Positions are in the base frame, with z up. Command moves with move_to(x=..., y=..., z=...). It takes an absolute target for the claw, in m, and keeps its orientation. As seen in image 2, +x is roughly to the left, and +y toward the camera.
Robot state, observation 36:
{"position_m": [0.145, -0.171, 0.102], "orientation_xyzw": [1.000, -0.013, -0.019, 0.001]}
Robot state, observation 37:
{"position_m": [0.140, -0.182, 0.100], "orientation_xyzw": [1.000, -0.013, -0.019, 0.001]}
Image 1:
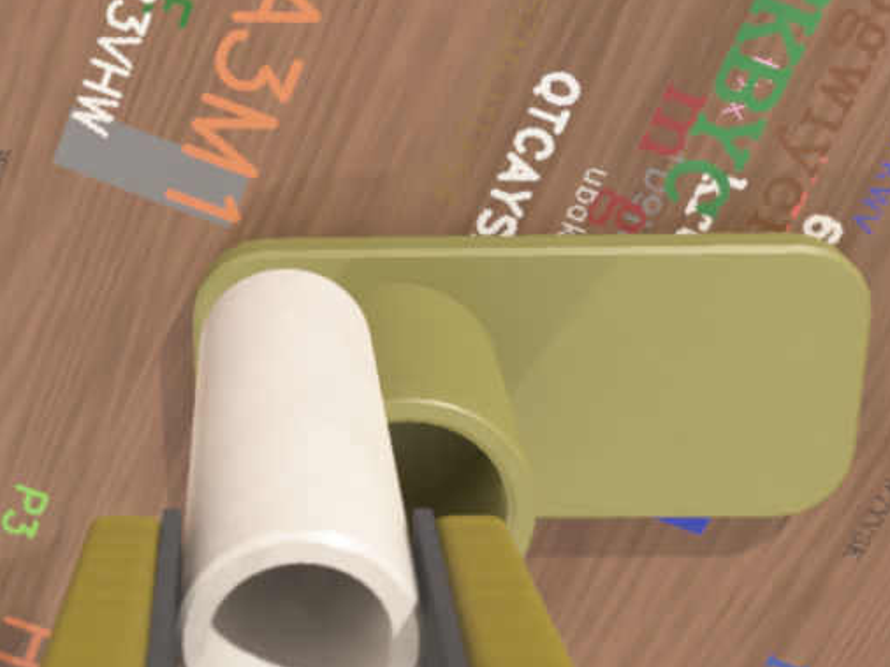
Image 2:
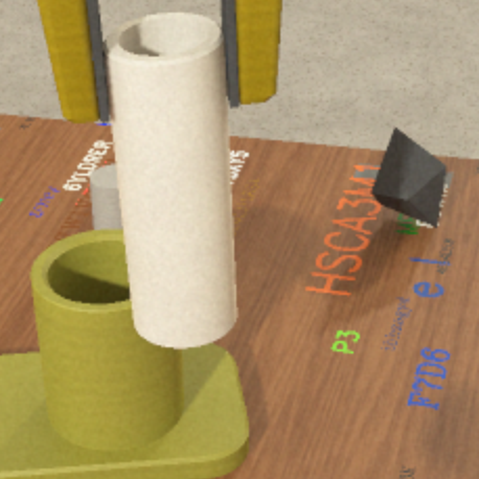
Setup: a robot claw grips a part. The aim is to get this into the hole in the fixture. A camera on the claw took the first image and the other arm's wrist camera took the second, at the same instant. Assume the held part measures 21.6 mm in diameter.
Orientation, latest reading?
[1.000, -0.013, -0.019, 0.001]

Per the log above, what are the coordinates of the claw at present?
[0.140, -0.182, 0.100]

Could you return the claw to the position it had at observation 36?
move_to(x=0.145, y=-0.171, z=0.102)

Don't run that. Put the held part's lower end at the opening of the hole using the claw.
move_to(x=0.156, y=-0.208, z=0.097)
